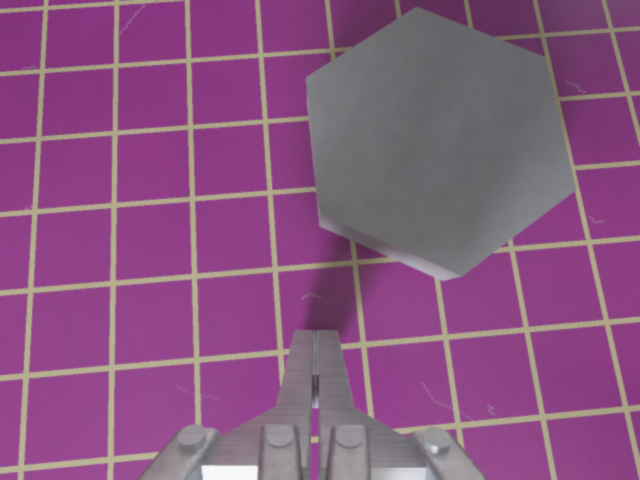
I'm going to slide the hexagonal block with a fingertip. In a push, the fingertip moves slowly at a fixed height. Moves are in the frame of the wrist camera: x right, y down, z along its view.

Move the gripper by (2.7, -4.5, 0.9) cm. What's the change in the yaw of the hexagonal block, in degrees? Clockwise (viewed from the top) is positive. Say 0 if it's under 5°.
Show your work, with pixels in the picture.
The push goes from (315, 344) to (406, 186).
In the picture, it goes mostly up.
The center of mass is at (429, 143).
The push's line passes through the center of mass.
Pushing up, through the center of mass, slides it with almost no turn.
Answer: 0
